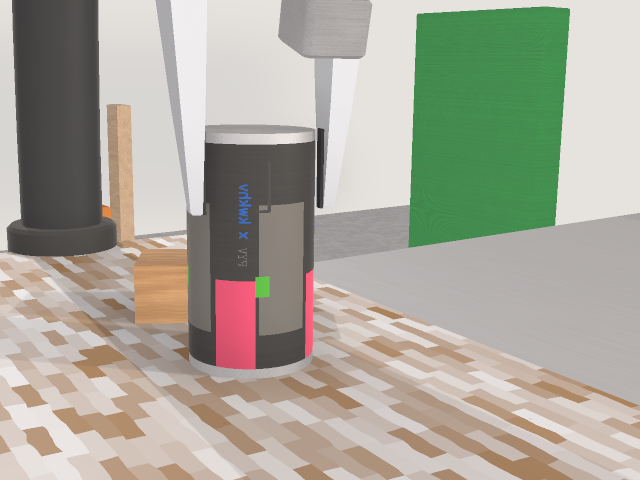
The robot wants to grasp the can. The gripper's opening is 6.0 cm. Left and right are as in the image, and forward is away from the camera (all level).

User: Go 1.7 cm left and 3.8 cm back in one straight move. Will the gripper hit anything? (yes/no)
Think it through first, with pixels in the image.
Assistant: Path of the gripper's tip: (263, 211) to (220, 224)
Height above the table: 8.2 cm to 8.2 cm
After 0.1 cm, a finger hits the can at (315, 129).
Answer: yes
